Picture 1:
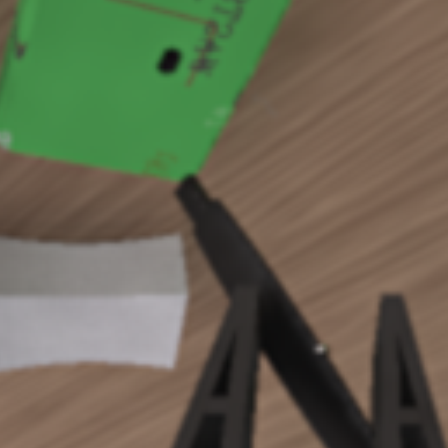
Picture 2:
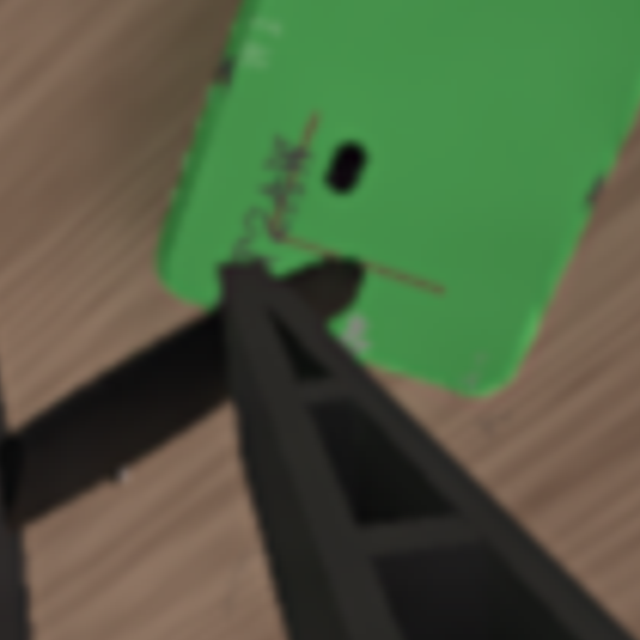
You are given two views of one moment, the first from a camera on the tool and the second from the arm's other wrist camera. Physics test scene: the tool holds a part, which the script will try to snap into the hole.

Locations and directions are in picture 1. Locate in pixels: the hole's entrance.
(169, 61)

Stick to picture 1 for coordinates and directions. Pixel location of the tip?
(184, 184)

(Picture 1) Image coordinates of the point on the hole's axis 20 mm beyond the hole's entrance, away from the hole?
(181, 160)

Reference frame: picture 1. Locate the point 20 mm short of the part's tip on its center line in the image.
(257, 297)

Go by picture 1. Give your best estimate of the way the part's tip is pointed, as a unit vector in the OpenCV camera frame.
[-0.53, -0.81, 0.25]

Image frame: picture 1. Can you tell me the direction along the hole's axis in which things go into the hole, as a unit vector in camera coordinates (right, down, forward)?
[-0.16, -0.86, 0.49]

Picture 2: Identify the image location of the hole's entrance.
(346, 168)

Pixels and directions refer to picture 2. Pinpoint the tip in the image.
(347, 283)

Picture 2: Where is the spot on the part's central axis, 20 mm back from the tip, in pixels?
(229, 353)

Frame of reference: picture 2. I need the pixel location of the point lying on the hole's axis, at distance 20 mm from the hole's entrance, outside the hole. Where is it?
(346, 256)

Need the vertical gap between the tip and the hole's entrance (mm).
25 mm

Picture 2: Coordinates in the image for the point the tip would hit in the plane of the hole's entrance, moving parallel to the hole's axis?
(346, 170)

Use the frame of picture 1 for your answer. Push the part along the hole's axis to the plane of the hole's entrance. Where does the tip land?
(169, 60)

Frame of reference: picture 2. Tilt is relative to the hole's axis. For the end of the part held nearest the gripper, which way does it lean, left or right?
left

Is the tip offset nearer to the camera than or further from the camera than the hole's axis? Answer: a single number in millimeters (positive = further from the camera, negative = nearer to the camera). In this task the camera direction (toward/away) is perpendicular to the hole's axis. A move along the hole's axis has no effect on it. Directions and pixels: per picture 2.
0

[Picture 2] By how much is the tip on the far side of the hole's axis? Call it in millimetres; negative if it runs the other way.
0

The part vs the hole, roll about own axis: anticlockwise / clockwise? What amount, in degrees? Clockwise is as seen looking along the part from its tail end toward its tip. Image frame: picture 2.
Hard to tell from this view: somewhere between 7.0 degrees clockwise and 22.0 degrees anticlockwise. I'd look again from closer, or from another side.

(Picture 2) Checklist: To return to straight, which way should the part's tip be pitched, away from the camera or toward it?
The tip should be pitched 9.1° toward the camera.

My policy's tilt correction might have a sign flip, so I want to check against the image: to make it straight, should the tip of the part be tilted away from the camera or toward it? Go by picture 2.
The tip should be tilted toward the camera.

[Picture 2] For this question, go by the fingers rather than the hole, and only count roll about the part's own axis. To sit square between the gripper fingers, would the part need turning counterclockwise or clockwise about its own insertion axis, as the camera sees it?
Counterclockwise

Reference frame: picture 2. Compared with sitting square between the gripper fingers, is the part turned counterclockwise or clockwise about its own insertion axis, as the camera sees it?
Clockwise
